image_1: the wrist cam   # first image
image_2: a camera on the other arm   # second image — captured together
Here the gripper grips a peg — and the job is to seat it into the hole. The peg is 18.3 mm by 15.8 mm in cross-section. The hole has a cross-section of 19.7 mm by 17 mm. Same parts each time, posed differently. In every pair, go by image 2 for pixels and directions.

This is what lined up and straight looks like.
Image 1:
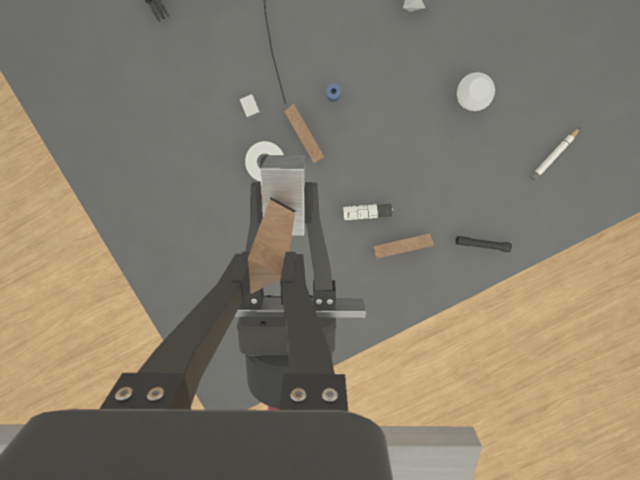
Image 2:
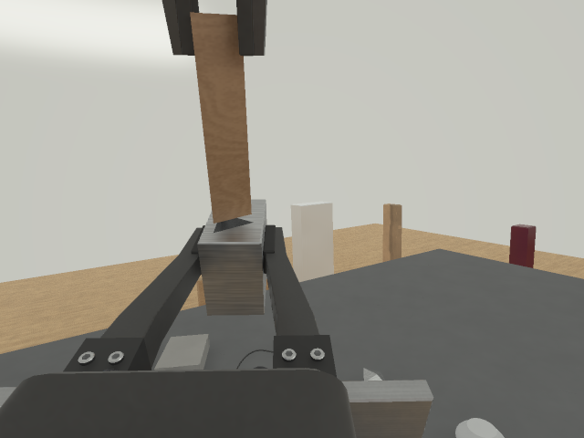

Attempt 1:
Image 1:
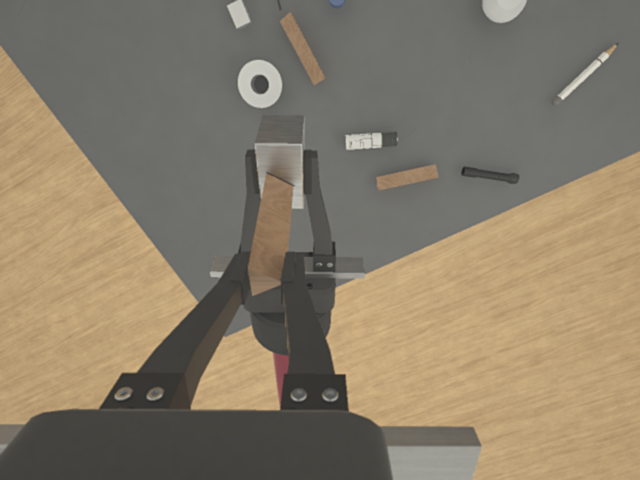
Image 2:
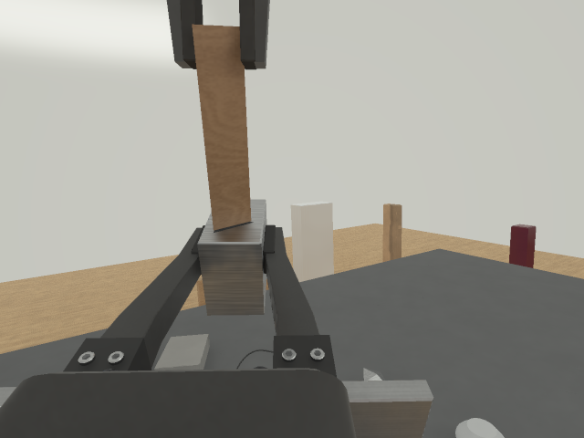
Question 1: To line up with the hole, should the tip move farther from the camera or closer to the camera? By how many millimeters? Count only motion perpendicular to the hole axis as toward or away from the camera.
0.1 mm closer

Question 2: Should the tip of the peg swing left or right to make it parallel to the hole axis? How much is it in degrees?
0°

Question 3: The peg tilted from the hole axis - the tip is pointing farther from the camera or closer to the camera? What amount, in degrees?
0°

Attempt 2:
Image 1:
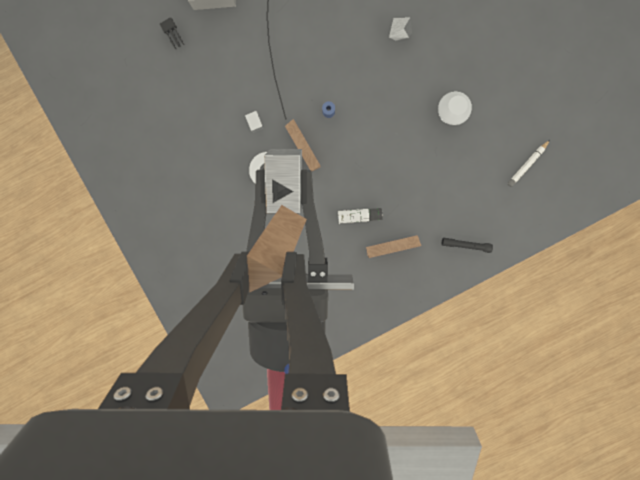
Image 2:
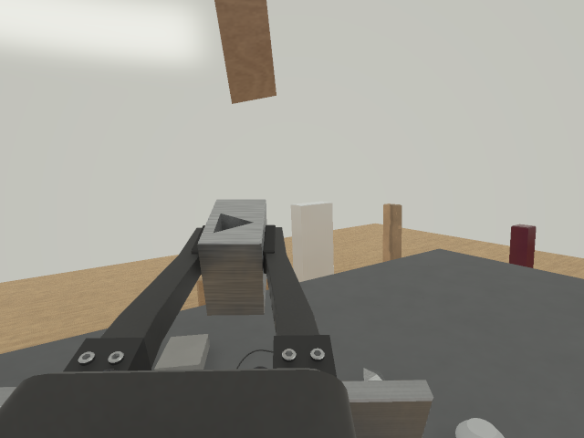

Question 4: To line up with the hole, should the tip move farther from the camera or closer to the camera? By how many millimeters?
6.3 mm farther

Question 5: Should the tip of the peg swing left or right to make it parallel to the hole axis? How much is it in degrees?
6° left

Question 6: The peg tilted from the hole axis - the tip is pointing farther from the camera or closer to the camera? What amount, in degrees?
1° farther

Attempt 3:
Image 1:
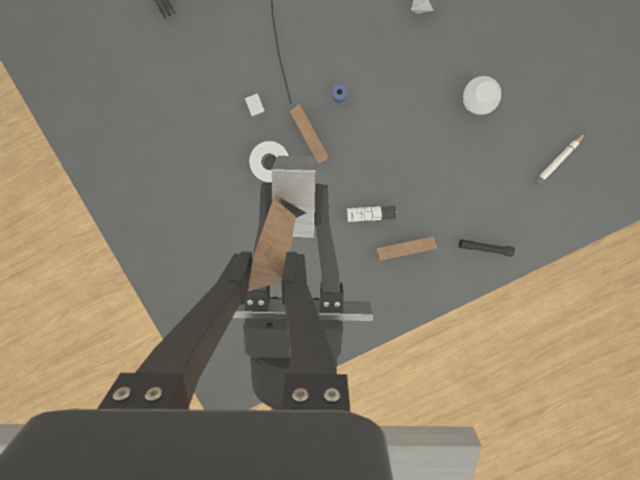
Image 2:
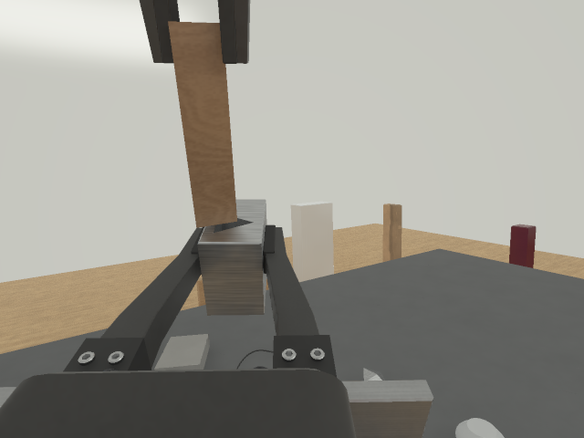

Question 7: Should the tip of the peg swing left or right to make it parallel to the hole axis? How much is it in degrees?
0°

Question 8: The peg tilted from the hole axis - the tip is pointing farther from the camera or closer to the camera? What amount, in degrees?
0°
